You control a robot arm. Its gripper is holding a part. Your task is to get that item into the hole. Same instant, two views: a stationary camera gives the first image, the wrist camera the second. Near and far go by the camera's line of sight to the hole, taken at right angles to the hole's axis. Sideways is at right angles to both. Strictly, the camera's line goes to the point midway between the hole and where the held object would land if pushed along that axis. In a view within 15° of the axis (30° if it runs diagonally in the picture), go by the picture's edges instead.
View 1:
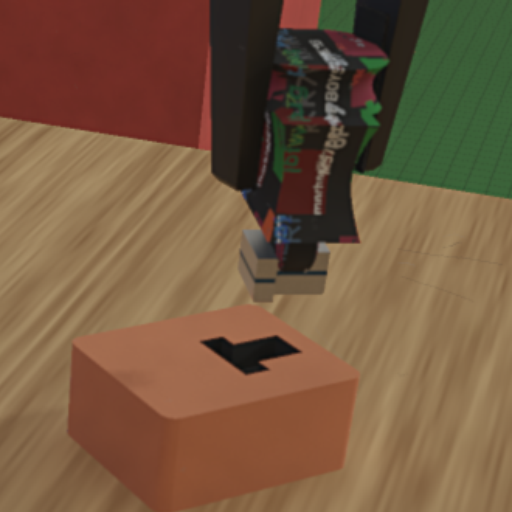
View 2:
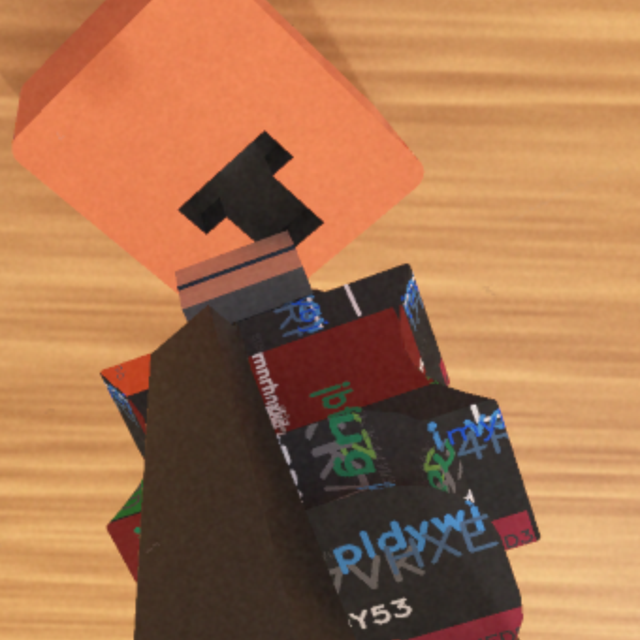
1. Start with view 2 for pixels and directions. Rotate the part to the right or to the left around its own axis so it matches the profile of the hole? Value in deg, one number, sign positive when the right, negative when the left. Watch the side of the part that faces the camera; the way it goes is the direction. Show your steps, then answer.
Across its leading end, its midline runs from (197, 313) to (302, 276)
Matched to the hole, that would run from (209, 329) to (290, 260)
So it's rolled about 24° to the right
Answer: -24
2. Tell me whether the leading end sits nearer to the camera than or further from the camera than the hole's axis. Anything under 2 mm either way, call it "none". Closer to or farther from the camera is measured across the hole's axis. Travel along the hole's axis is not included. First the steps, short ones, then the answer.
View 2: leading end at (249, 295), hole at (261, 207)
View 1: leading end at (282, 287), hole at (256, 350)
Let g be the gap along the axis, d the offset away from view 2's camera, and s the offset to the right in view 2
s ≈ -6.3 mm
In view 2 it looks 11.5 mm out along the axis: 0.5 g + 0.86 d + 0.03 s = 11.5
In view 1 it looks 14.7 mm out along the axis: 0.91 g + 0.09 d + 0.41 s = 14.7
Solving: g = 18.7 mm, d = 2.7 mm
Answer: further
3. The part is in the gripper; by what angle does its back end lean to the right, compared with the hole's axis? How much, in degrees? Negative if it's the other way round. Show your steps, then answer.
Leading end at (249, 295)
50 mm back along its center line: (340, 583)
If it were straight, that would be at (340, 583)
The difference has a component of 0.0 px to the left
At about 10.26 px/mm, that's 0.0 / 10.26 = 0.0 mm
Its back end leans asin(0.0 / 50) = 0° that way
Answer: 0
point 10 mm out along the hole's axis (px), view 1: (261, 311)
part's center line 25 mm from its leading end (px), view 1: (296, 180)
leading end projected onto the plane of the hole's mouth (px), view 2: (229, 232)
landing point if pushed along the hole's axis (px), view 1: (271, 362)
